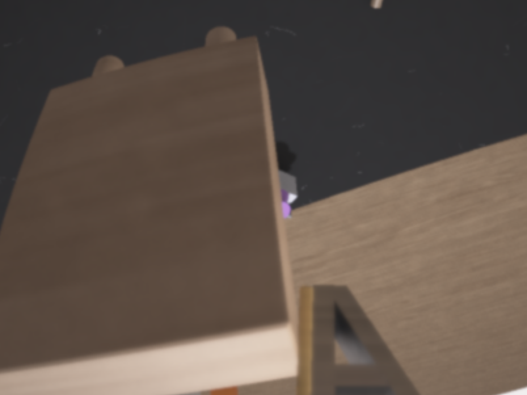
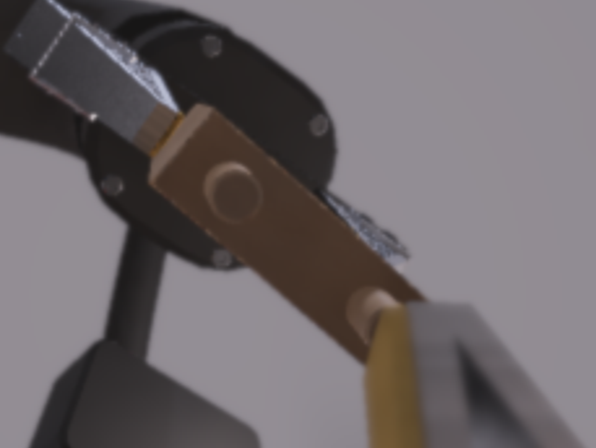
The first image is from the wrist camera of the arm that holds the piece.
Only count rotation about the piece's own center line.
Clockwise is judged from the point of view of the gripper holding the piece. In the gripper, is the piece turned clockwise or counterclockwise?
Counterclockwise

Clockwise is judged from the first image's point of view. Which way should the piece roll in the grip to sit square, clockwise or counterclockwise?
Clockwise

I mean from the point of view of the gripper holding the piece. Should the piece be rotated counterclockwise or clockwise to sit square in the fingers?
Clockwise

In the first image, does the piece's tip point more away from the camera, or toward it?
Away

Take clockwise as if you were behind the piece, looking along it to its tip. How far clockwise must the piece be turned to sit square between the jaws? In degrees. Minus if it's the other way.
6
